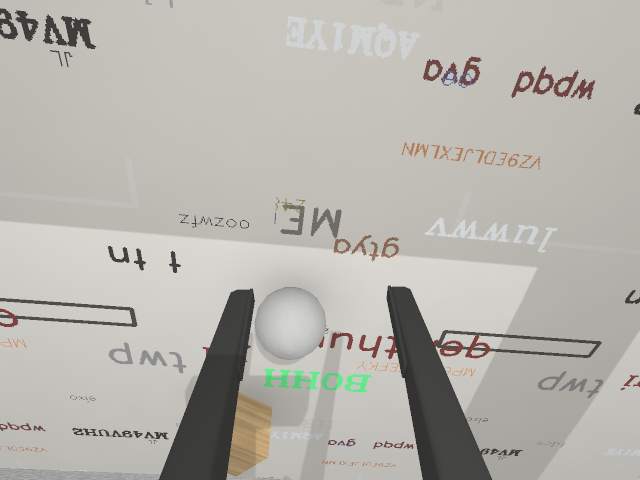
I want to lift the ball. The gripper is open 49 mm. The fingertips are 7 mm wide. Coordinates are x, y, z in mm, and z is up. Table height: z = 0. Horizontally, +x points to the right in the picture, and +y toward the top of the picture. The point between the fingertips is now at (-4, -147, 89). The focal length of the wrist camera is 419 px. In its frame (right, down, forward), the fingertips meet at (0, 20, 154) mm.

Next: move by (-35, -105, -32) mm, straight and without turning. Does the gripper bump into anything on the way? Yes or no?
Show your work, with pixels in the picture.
Path of the gripper's tip: (320, 293) to (258, 385)
Height above the table: 89 mm to 56 mm
Nothing is in the way.
Answer: No
